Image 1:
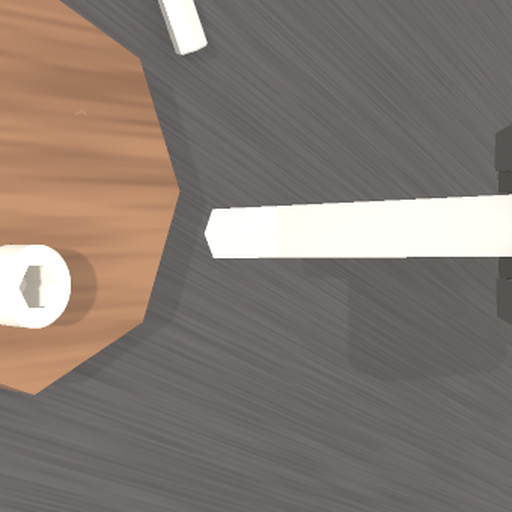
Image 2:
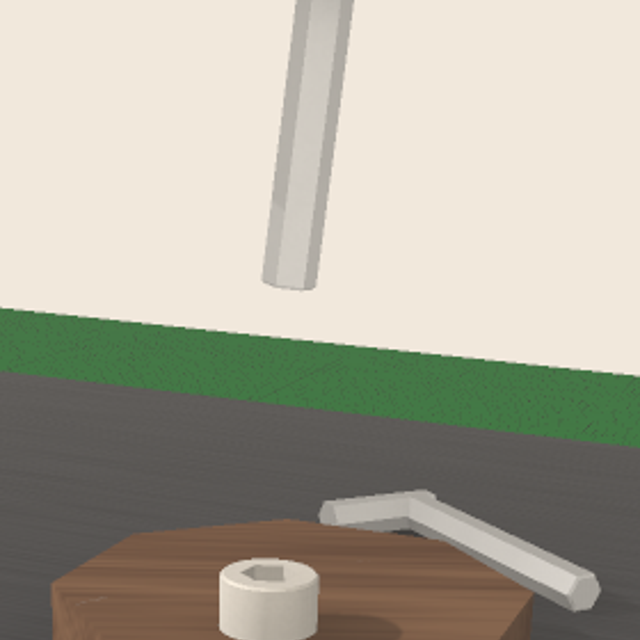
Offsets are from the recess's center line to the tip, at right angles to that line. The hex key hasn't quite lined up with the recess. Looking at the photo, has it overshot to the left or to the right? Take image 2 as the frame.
It has overshot to the right.
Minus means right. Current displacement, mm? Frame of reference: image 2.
-1 mm
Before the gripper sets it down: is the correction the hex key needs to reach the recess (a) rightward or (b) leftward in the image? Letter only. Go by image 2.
b
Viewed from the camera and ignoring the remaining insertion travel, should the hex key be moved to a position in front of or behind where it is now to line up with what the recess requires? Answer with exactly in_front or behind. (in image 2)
in_front
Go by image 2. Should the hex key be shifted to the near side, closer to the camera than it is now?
Yes
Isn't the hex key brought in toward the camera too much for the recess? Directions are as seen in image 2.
No
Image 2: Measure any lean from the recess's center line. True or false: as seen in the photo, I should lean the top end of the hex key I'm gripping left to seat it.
True
